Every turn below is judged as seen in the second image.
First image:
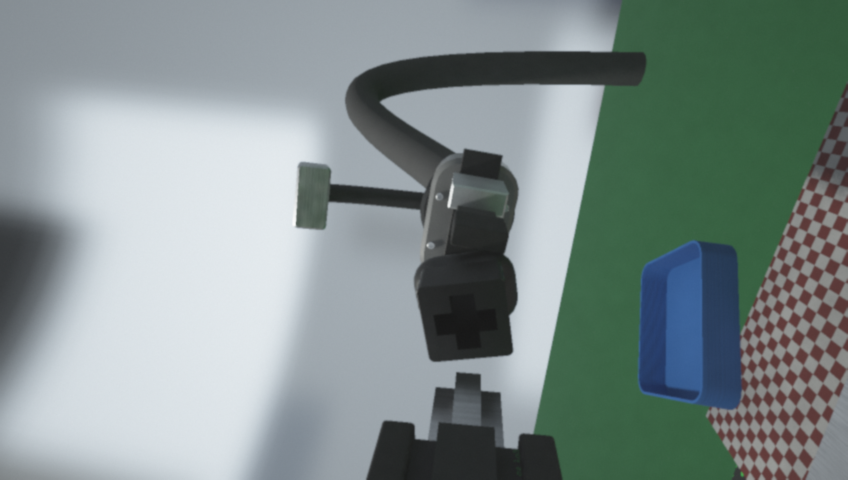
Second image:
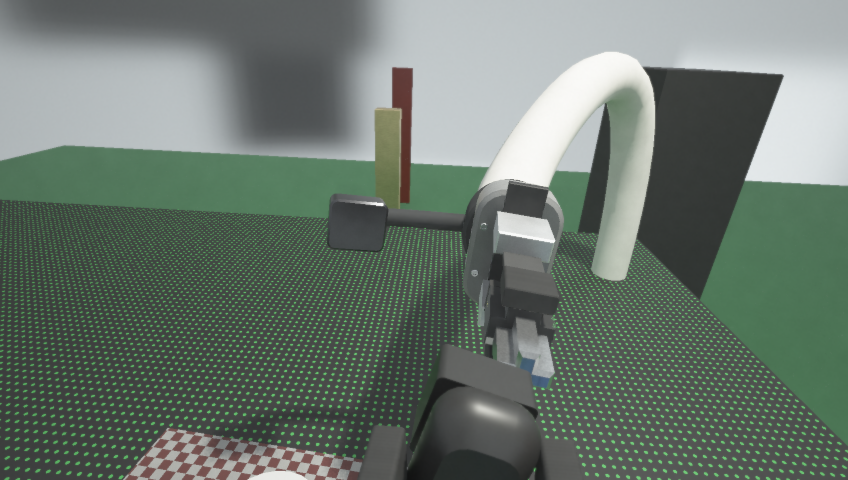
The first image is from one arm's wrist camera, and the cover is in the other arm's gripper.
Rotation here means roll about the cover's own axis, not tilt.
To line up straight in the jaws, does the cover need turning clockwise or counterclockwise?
counterclockwise
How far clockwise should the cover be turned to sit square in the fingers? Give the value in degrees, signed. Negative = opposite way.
-19
